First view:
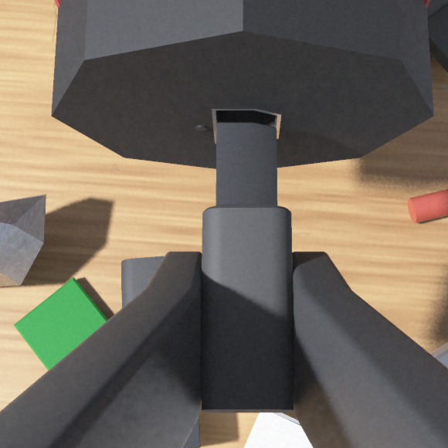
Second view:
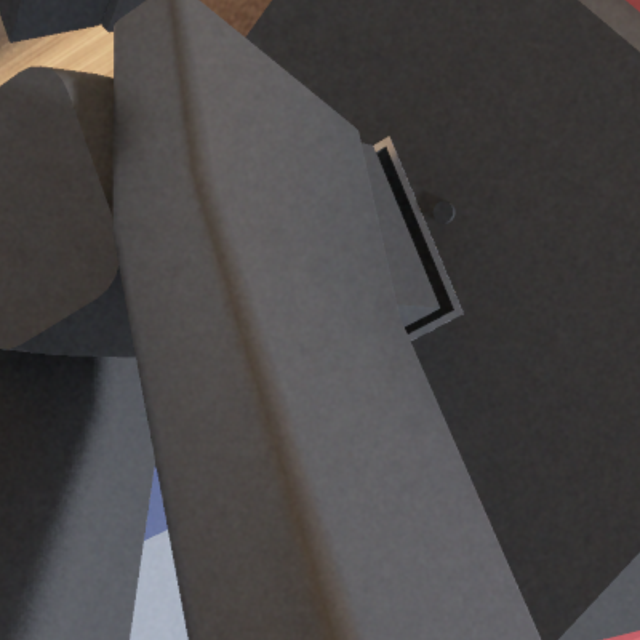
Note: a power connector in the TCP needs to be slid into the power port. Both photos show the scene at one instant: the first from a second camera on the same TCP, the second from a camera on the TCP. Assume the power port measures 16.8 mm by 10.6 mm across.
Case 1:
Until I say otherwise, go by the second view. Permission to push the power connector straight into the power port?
Yes. It's lined up and straight, so push it straight in.
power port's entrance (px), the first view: (246, 126)
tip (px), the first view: (246, 137)
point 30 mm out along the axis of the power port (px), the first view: (246, 293)
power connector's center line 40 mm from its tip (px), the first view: (247, 365)
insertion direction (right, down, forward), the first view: [0.00, -0.96, 0.28]
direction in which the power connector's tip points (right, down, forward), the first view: [0.00, -0.96, 0.28]
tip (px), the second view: (362, 251)
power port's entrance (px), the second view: (373, 252)
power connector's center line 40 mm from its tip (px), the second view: (85, 216)
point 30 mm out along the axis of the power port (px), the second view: (181, 229)
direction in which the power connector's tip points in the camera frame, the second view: [0.62, 0.07, 0.78]
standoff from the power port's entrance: 2.0 mm
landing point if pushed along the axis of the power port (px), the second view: (373, 252)
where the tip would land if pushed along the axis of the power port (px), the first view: (246, 126)
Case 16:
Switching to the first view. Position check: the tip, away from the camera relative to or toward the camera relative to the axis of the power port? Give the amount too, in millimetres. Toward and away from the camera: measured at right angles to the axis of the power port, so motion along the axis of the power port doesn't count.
0.0 mm
